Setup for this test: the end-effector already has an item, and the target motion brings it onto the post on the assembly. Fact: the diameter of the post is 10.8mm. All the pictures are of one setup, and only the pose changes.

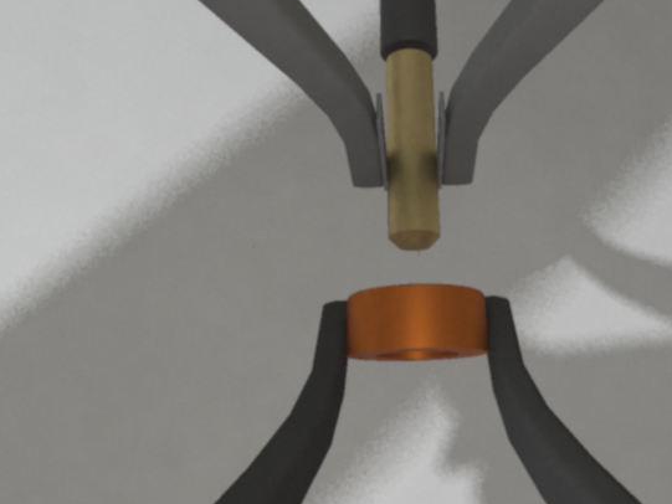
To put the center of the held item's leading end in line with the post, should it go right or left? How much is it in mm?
0.0 mm
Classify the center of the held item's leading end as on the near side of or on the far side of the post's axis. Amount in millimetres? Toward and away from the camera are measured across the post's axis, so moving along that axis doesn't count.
0.0 mm
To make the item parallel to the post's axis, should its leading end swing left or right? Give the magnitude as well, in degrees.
0 degrees
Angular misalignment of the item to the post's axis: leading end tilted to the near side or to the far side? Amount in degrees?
0 degrees
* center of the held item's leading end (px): (415, 297)
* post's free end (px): (414, 246)
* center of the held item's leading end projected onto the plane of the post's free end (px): (414, 246)
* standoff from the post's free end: 10.1 mm

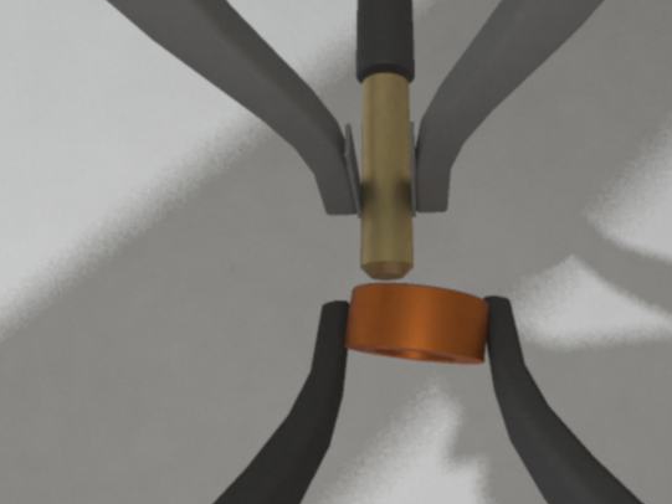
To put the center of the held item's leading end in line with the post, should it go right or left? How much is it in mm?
left, 6.4 mm
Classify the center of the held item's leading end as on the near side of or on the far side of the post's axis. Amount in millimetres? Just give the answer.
near side, 0.6 mm
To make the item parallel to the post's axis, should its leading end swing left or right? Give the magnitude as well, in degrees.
left, 8 degrees
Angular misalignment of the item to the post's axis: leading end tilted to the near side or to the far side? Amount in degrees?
near side, 1 degree
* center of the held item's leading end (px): (419, 297)
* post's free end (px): (387, 276)
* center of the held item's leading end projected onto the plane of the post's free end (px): (419, 275)
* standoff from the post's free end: 4.3 mm

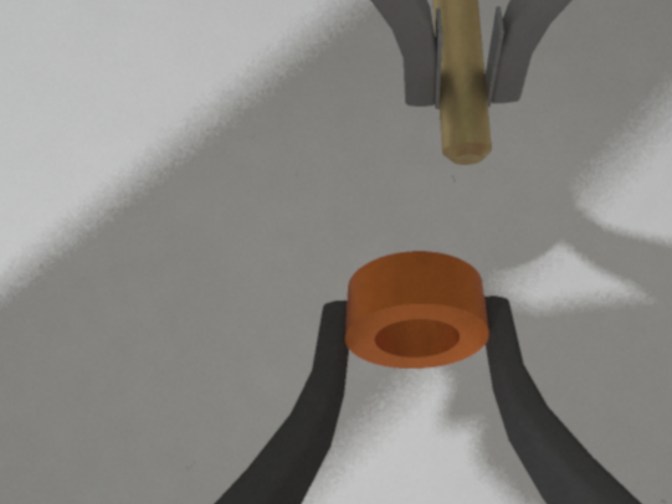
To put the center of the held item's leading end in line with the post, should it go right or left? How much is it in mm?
right, 12.3 mm
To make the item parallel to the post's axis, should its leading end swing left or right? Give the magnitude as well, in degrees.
right, 1 degree
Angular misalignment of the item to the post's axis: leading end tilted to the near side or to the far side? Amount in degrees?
far side, 23 degrees
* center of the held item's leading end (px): (415, 287)
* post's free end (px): (467, 159)
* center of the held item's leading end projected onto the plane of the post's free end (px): (410, 162)
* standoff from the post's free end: 26.3 mm

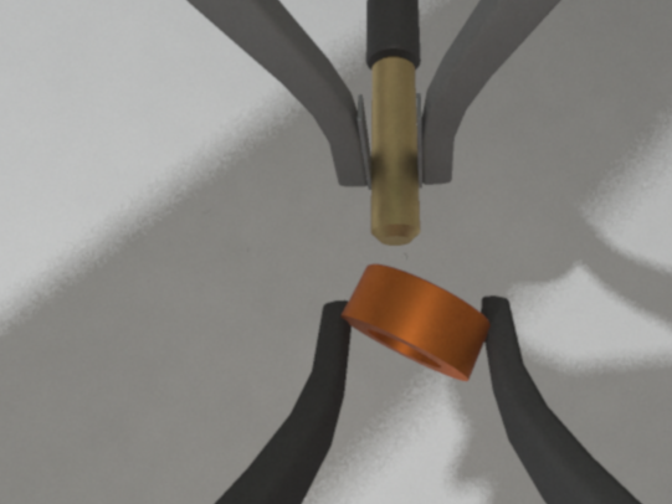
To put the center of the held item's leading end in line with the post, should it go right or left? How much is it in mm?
left, 6.3 mm
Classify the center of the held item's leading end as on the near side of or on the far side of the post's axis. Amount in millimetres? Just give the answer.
near side, 5.8 mm
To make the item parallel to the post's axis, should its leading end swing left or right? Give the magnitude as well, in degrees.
left, 27 degrees
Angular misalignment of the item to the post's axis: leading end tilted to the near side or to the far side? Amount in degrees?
near side, 1 degree
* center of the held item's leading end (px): (427, 296)
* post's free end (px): (395, 241)
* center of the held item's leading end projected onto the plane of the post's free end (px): (425, 231)
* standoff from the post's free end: 13.4 mm

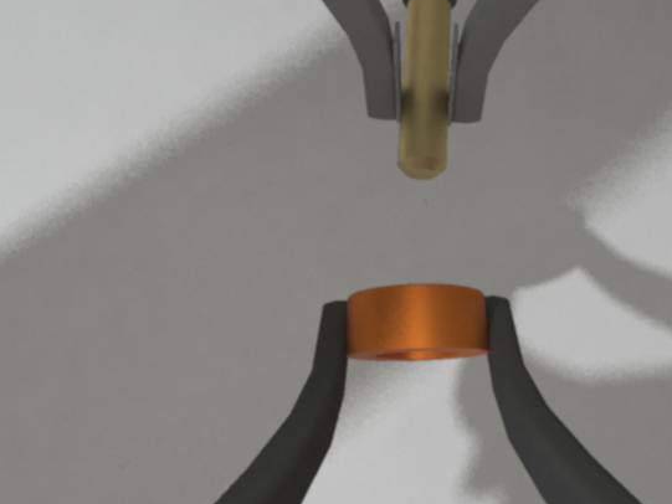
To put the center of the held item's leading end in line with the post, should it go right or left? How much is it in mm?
0.0 mm
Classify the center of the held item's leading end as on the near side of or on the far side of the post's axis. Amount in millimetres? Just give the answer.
near side, 0.5 mm
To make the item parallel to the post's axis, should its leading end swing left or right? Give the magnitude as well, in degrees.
right, 4 degrees
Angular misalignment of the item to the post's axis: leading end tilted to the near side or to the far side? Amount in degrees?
0 degrees
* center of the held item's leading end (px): (415, 297)
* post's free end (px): (421, 174)
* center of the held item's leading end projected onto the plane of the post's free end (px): (421, 173)
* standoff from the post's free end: 26.2 mm
